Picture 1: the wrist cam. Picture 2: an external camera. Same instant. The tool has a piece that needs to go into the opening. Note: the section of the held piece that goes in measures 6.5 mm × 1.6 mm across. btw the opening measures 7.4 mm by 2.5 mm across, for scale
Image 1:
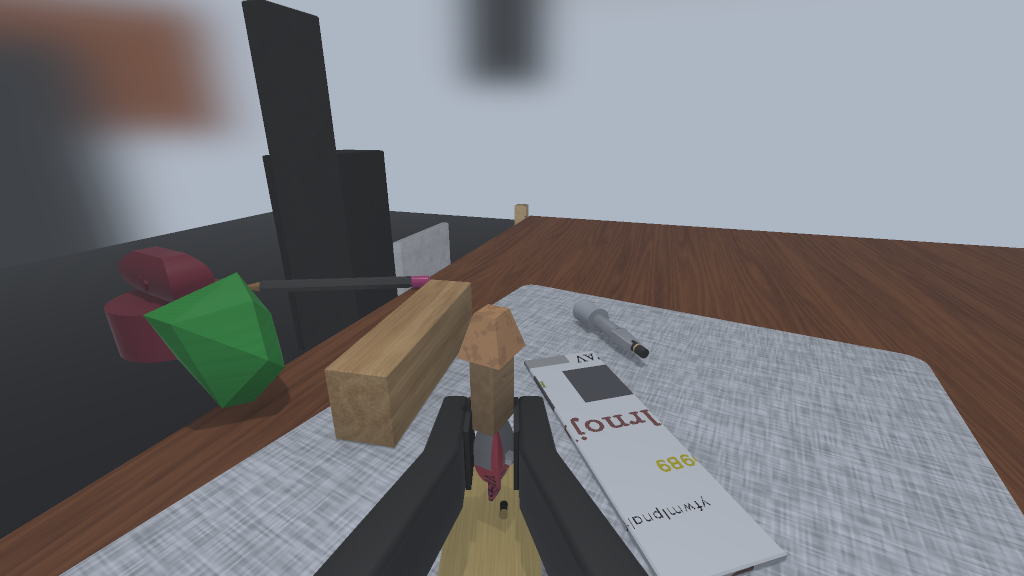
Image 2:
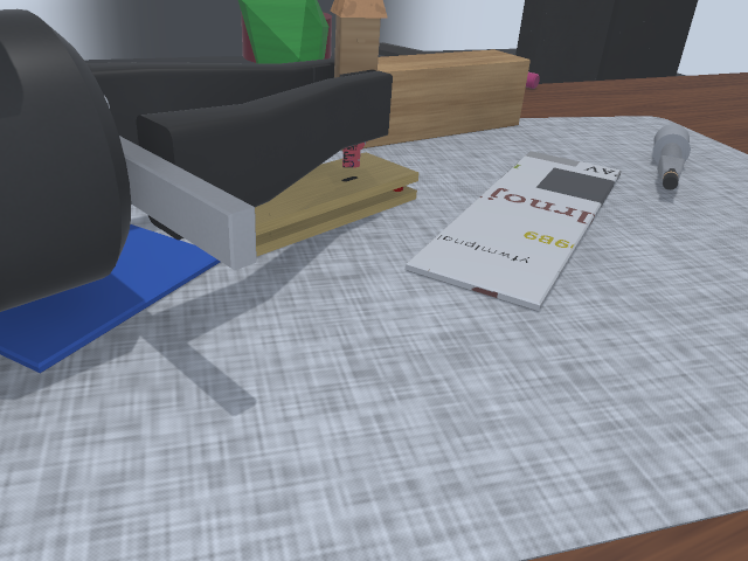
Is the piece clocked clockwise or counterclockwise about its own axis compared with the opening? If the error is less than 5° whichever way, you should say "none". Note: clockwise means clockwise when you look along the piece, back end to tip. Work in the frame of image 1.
Clockwise
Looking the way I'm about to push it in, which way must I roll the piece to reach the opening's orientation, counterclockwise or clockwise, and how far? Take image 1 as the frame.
Counterclockwise, 28°.
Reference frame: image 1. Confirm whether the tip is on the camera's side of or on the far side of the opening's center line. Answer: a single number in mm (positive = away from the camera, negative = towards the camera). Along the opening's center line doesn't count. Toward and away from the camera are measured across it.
3.4
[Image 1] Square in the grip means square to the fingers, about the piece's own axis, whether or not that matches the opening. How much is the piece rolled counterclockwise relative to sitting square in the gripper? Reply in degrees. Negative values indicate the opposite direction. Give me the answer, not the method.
-28
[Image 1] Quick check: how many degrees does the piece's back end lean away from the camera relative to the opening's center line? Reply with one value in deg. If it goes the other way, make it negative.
0
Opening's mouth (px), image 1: [503, 509]
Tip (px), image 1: [494, 494]
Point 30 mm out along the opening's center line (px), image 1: [503, 431]
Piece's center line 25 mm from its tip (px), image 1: [493, 430]
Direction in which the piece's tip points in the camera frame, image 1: [0.00, 0.94, 0.35]
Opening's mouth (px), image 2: [349, 178]
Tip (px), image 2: [351, 166]
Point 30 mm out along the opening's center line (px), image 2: [353, 94]
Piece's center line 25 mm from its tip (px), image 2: [354, 97]
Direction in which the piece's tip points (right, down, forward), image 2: [-0.06, 0.86, 0.50]
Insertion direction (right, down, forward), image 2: [-0.06, 0.86, 0.50]
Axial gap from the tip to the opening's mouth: 3.0 mm
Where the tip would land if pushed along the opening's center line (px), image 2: [350, 174]
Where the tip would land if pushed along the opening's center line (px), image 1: [494, 501]
